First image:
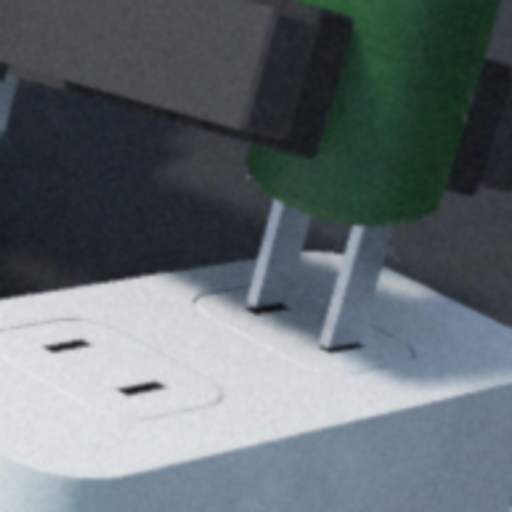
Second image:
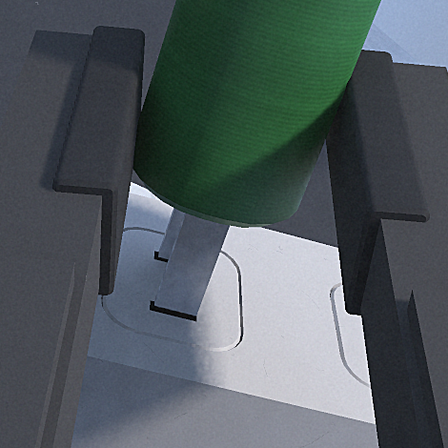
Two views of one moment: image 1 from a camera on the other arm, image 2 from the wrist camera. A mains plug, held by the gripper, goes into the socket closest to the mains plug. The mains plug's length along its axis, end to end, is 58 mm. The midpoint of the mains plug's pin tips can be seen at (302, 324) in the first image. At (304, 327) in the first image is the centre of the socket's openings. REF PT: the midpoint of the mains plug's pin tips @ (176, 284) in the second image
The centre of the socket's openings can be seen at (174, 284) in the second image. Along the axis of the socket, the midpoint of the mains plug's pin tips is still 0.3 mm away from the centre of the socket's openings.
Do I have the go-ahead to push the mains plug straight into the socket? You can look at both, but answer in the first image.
Yes. It's lined up and straight, so push it straight in.
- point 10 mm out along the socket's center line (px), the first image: (322, 254)
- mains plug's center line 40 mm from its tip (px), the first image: (389, 17)
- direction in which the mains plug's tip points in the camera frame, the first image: [-0.19, 0.85, 0.49]
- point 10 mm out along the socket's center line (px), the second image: (194, 231)
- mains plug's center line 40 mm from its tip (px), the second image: (261, 45)
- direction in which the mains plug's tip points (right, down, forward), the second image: [-0.31, 0.87, 0.39]
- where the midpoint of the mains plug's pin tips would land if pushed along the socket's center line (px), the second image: (175, 286)
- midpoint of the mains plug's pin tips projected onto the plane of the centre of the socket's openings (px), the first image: (301, 327)

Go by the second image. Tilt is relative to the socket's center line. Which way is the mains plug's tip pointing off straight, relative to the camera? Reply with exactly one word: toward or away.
toward

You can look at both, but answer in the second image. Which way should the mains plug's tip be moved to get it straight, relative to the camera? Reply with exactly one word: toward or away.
away
